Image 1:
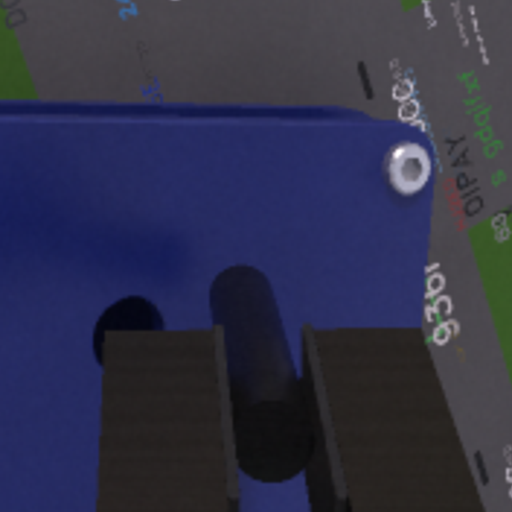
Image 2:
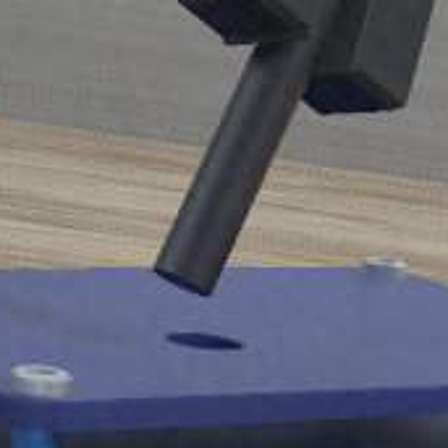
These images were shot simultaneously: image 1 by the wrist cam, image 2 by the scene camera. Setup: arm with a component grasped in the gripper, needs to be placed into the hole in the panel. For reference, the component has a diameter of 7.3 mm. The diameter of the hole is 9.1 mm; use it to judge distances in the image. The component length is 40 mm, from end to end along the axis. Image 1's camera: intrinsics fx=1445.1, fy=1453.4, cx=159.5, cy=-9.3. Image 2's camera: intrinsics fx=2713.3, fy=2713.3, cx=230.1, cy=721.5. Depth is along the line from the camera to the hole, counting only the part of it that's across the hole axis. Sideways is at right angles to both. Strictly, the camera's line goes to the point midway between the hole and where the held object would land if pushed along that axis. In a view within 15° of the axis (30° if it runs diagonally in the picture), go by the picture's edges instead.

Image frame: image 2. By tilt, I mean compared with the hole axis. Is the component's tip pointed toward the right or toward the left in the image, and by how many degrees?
Toward the left, 18°
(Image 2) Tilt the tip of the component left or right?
Right
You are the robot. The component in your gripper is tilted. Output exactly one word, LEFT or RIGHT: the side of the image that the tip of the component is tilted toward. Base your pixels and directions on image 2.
LEFT
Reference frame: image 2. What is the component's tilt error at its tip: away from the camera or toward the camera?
The tip is off by 19° toward the camera.
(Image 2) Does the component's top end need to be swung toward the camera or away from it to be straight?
The top end needs to be swung toward the camera.
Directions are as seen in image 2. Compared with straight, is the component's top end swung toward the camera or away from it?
The top end is swung away from the camera.
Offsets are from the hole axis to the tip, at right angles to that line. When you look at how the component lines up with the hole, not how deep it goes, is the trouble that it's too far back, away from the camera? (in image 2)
No
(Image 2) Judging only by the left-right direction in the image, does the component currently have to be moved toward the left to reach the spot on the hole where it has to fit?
No
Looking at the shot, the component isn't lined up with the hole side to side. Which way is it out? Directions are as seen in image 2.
Left
